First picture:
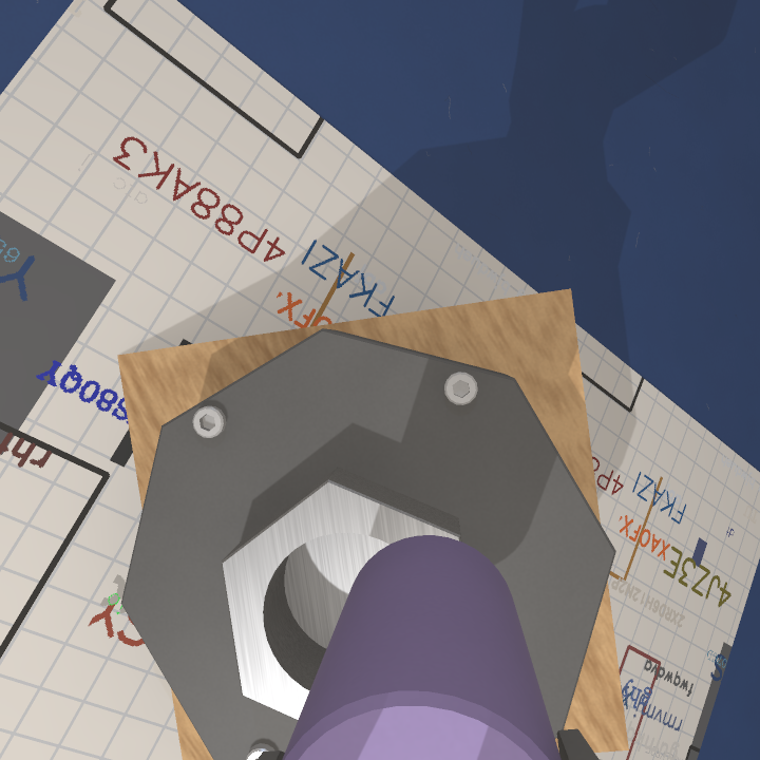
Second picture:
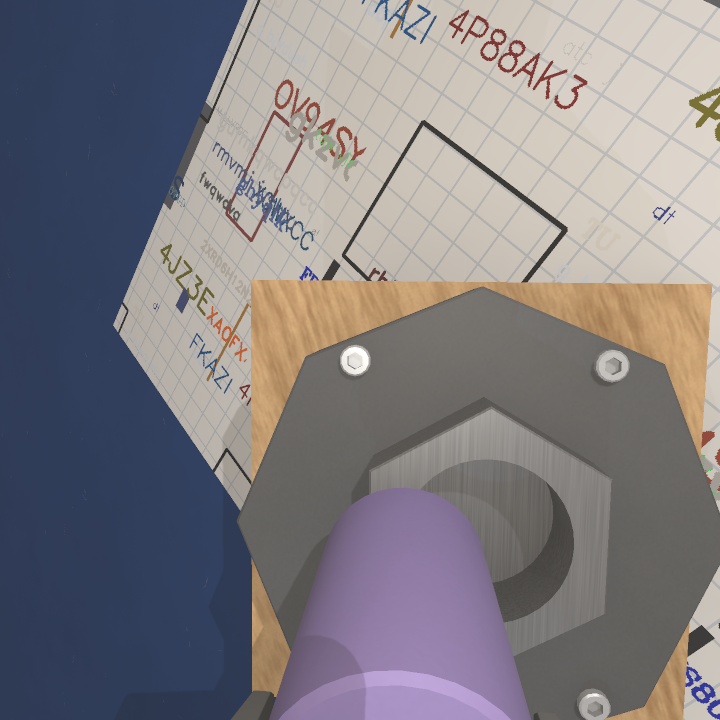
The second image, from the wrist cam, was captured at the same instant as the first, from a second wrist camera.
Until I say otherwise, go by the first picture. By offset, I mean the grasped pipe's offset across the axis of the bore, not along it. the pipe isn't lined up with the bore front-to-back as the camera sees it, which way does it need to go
back, away from the camera
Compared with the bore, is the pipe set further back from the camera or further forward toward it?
Further forward
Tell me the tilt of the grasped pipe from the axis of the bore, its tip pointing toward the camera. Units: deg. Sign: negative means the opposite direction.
-1.7
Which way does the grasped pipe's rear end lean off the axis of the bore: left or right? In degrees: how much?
left, 0.9°
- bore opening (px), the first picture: (348, 618)
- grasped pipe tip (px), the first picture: (430, 619)
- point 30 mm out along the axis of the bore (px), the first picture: (319, 709)
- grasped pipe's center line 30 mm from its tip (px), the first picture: (425, 714)
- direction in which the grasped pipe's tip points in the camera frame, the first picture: [0.10, -0.03, 0.99]
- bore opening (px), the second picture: (486, 542)
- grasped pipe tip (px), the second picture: (403, 565)
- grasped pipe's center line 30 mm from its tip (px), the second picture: (401, 667)
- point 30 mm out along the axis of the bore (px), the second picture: (512, 623)
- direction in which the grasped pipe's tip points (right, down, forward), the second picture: [0.08, -0.12, 0.99]
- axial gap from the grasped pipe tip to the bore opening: 8.0 mm
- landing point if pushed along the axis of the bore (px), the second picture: (404, 547)
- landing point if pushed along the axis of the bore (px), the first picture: (430, 600)
